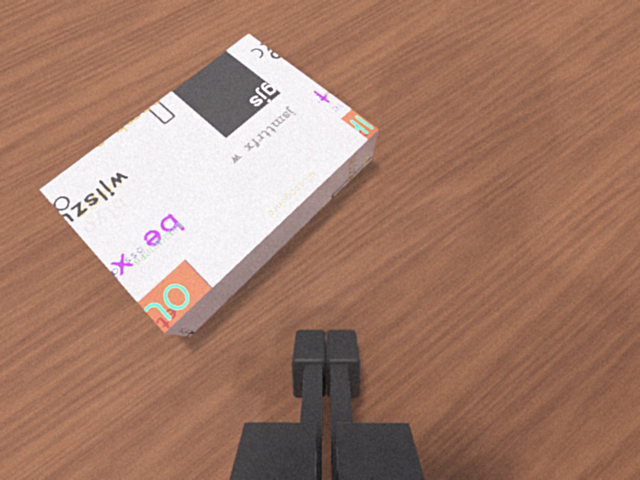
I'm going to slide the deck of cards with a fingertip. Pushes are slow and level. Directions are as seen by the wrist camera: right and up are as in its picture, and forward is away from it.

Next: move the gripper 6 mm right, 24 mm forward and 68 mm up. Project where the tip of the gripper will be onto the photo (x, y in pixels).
(340, 156)

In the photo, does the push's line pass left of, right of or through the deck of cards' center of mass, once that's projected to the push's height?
Right of it

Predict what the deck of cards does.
It slides, and turns counterclockwise by about 20° (seen from above).
